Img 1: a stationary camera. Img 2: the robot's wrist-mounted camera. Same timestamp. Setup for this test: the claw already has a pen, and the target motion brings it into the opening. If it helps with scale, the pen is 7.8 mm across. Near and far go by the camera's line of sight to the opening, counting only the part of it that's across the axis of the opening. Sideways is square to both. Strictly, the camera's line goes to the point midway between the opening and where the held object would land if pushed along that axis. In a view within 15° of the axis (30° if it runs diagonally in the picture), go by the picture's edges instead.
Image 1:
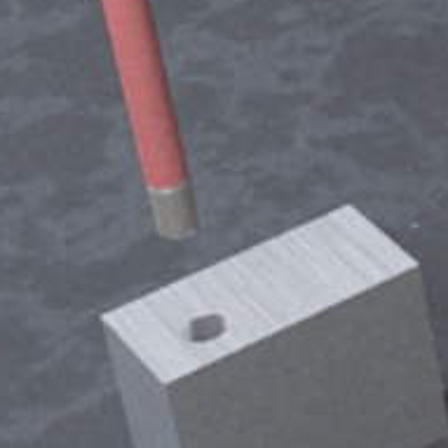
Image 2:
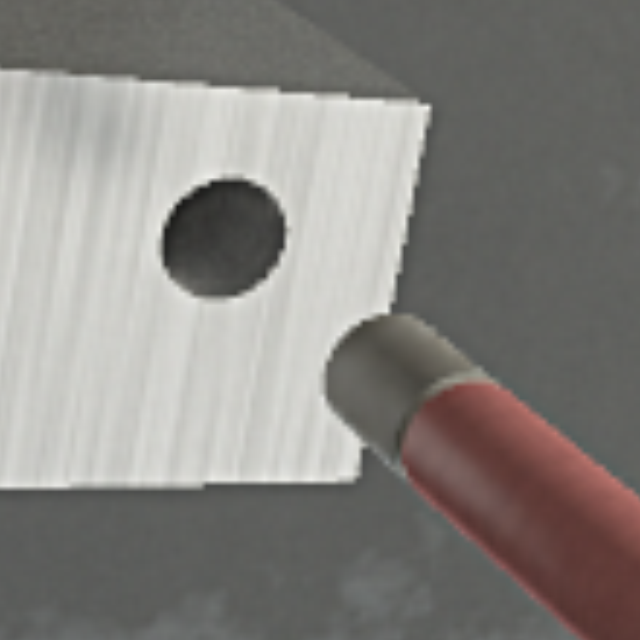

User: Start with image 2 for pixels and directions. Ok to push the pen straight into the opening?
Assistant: Yes. It's lined up and straight, so slide it straight in.
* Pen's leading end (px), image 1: (180, 230)
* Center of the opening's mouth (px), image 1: (205, 328)
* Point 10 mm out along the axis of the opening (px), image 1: (195, 286)
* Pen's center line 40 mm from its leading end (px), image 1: (137, 48)
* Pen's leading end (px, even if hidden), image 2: (375, 366)
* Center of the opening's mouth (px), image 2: (224, 239)
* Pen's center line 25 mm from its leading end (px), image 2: (572, 535)
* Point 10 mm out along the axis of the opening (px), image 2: (284, 291)
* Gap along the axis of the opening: 2.3 cm
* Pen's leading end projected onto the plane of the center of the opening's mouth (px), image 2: (229, 239)
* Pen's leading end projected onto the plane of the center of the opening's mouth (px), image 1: (203, 329)
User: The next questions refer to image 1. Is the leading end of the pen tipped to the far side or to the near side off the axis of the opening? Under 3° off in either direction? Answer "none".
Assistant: none
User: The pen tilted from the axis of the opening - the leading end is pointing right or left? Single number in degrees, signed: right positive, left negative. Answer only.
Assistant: 0
